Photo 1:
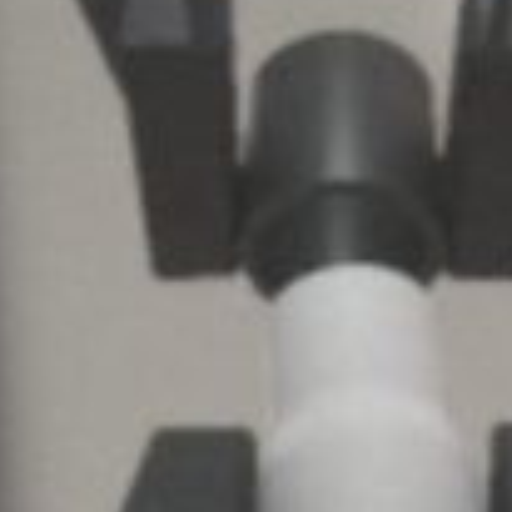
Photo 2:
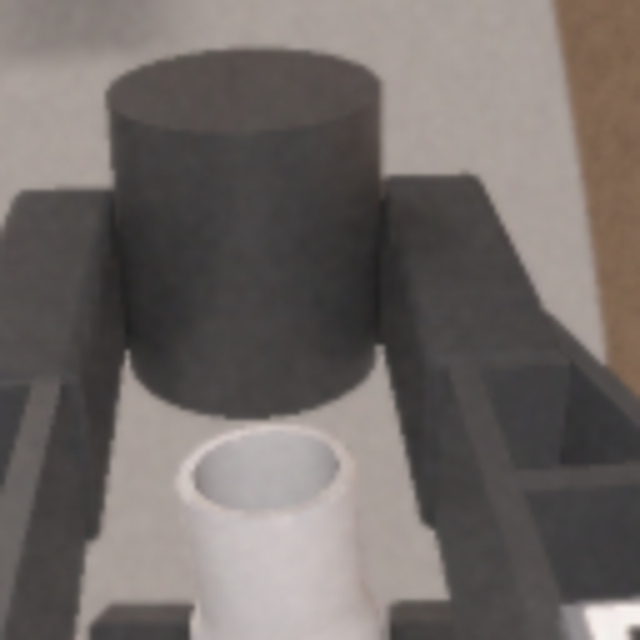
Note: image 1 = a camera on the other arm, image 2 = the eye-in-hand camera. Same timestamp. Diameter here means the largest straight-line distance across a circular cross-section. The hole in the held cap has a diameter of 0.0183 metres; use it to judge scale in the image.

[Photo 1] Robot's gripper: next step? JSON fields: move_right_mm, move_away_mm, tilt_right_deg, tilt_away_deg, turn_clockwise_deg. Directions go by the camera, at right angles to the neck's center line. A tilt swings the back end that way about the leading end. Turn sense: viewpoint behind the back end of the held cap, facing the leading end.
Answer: {"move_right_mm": 0.1, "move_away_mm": -1.9, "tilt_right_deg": -4, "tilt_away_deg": 3, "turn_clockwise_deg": 0}
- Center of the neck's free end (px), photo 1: [349, 323]
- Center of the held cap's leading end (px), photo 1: [341, 257]
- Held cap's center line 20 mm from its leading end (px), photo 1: [340, 130]
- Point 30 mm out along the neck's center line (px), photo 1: [329, 132]
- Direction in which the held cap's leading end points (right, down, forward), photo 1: [0.03, 0.87, -0.48]
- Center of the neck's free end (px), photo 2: [265, 469]
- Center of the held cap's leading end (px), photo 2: [253, 352]
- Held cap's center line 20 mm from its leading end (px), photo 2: [245, 141]
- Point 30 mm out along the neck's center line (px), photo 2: [230, 160]
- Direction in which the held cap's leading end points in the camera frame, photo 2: [0.02, 0.89, 0.46]
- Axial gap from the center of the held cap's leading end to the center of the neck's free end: 11.3 mm
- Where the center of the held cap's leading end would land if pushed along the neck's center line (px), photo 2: [265, 458]
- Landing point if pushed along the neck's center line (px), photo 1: [349, 336]
